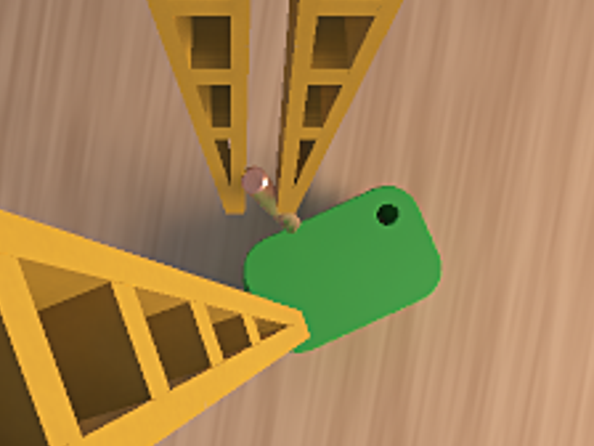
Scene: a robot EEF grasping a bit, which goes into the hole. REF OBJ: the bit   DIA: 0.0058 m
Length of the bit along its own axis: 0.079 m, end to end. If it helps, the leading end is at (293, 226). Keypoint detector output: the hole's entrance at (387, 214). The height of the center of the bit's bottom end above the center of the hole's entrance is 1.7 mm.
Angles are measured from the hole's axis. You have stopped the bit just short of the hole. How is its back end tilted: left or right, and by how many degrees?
Left, 11.5°
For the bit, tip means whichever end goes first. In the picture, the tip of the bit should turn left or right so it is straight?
left
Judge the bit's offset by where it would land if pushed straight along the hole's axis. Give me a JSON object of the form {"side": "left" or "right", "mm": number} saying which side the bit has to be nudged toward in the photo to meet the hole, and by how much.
{"side": "right", "mm": 31.7}
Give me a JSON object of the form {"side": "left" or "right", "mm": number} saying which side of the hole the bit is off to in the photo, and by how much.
{"side": "left", "mm": 31.7}
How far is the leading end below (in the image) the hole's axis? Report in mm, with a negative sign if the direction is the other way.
+4.4
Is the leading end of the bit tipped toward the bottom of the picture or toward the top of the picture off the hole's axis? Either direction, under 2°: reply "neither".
neither
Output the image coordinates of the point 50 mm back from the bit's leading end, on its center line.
(272, 201)
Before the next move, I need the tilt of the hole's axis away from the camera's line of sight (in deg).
16.1°
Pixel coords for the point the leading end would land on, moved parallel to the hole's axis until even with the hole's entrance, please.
(292, 227)
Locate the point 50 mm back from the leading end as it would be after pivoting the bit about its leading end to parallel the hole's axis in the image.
(311, 196)
